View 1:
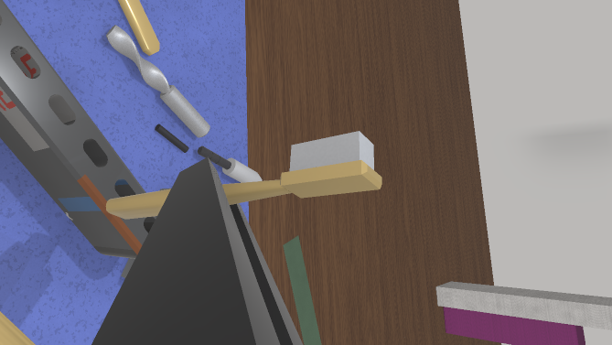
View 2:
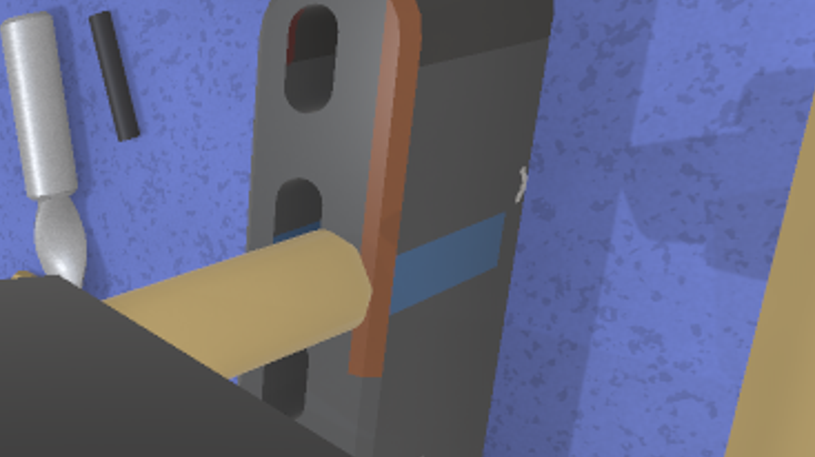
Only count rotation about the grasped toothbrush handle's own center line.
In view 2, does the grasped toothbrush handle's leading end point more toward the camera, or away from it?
Away
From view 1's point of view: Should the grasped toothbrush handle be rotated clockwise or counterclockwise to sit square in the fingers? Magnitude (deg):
Clockwise, 28°
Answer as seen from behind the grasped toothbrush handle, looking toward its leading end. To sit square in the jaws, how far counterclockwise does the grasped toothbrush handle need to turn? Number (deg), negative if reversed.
-28
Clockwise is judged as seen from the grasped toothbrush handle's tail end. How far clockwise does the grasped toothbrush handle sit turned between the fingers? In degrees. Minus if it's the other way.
-28
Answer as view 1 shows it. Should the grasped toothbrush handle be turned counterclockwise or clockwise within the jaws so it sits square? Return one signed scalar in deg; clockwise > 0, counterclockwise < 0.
+28
